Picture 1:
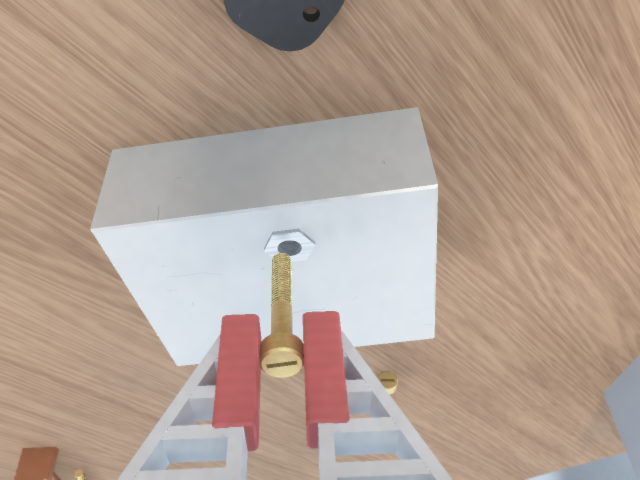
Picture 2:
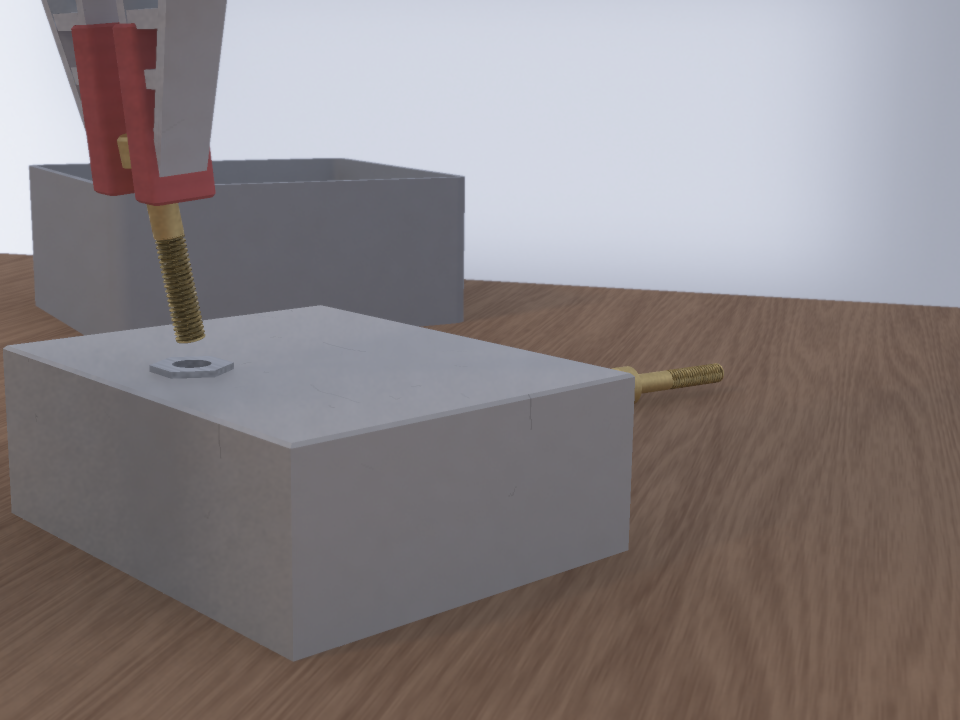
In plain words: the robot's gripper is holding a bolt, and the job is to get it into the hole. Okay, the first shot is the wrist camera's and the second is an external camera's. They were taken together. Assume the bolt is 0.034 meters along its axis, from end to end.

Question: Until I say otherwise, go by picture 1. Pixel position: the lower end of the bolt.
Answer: (281, 259)

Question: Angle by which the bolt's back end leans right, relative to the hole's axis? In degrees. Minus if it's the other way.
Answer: 0

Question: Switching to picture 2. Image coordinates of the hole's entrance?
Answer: (191, 363)

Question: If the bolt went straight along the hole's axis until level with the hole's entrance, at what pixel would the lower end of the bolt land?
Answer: (191, 366)

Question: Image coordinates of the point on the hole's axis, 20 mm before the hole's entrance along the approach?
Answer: (188, 242)

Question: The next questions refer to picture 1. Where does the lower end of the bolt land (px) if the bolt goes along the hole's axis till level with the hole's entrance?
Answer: (281, 246)

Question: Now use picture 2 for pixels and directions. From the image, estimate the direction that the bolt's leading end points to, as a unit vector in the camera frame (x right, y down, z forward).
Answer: [0.14, 0.94, 0.30]

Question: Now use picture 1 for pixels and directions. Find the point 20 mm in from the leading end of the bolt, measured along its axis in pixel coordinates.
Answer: (281, 316)

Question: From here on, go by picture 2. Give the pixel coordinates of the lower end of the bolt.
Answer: (191, 339)

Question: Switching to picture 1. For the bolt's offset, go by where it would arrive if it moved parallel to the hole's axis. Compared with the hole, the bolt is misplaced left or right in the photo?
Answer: Left

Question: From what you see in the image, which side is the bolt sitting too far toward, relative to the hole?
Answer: The left

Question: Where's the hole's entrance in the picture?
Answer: (289, 248)

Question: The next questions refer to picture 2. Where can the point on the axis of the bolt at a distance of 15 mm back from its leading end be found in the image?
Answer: (172, 249)

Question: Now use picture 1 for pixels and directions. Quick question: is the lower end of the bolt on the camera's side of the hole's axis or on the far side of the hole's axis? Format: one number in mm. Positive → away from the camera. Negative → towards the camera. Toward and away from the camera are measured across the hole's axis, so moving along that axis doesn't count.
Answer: -0.9

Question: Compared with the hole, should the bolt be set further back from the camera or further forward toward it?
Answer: Further back

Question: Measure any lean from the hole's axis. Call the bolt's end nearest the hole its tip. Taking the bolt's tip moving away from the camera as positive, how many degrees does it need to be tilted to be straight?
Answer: -11°

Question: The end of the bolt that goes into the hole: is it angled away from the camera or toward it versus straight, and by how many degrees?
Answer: Away from the camera, 11°

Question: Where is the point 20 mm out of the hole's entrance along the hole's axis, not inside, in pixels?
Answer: (290, 312)

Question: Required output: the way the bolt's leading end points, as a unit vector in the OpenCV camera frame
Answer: [-0.04, -0.61, 0.79]
